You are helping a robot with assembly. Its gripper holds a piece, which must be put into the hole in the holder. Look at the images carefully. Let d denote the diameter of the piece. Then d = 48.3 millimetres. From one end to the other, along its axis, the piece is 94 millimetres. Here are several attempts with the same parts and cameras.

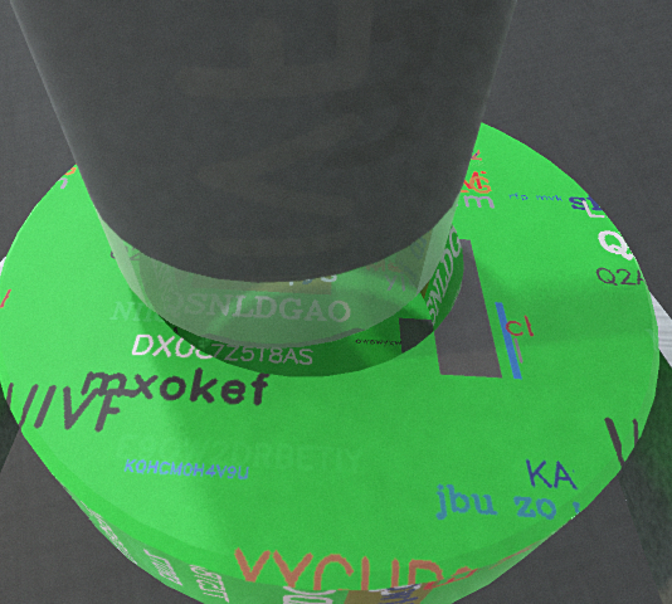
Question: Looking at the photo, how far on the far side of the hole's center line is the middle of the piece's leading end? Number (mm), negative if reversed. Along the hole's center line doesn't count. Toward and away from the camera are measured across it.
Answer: +0.1

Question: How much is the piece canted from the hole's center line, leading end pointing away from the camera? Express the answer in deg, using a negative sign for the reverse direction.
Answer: +2

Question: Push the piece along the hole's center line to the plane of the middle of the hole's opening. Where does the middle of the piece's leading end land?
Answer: (279, 240)

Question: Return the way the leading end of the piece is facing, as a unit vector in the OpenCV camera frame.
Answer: [0.03, 0.62, 0.78]

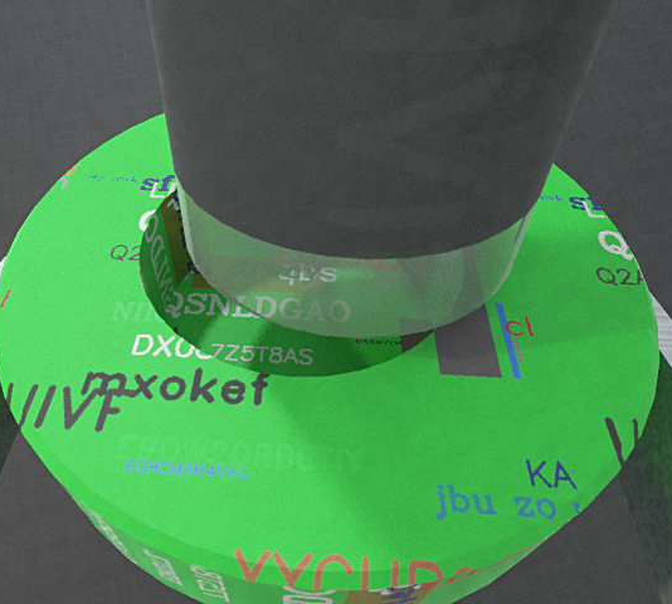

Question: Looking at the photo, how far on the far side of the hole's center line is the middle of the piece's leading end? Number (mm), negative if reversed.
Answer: +0.9

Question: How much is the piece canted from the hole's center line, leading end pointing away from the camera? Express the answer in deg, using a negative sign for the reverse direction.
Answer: -5

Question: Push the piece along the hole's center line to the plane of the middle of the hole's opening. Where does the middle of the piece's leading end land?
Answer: (344, 240)

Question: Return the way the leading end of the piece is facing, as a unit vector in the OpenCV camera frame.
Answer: [0.00, 0.71, 0.70]

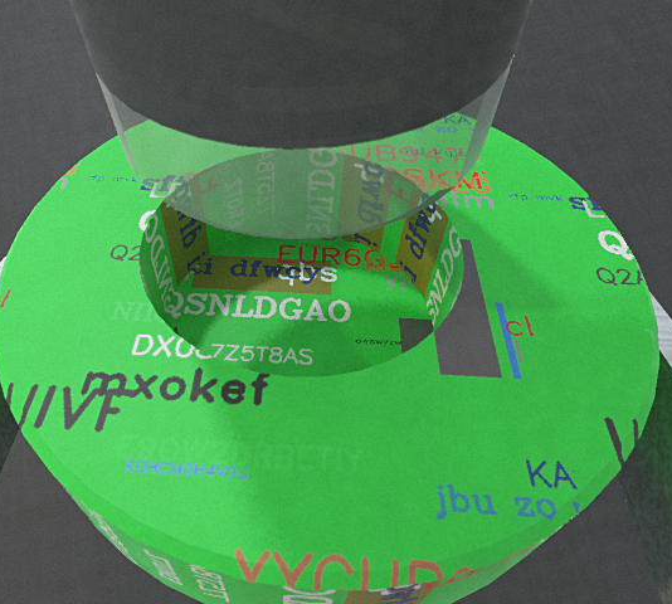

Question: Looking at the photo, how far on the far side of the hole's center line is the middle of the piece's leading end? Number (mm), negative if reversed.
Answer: +5.6

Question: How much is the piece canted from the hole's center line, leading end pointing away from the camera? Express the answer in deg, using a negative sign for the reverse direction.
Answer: +6

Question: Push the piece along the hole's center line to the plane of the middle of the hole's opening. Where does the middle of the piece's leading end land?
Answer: (298, 217)

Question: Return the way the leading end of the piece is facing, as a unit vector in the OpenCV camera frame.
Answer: [0.04, 0.57, 0.82]

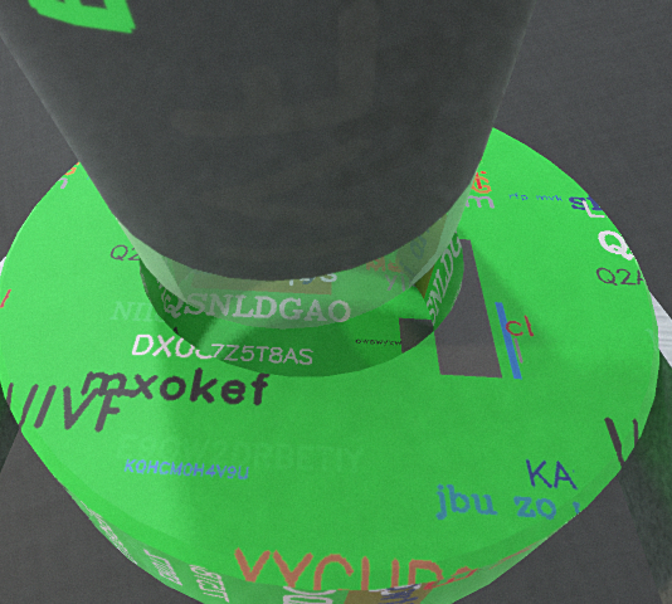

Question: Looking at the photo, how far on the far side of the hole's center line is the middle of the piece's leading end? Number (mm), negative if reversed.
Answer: +2.5

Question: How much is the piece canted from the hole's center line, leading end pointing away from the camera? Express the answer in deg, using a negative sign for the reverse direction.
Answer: +14

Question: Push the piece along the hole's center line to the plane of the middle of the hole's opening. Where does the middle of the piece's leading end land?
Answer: (291, 230)

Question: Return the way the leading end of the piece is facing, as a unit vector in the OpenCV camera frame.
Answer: [0.09, 0.45, 0.89]
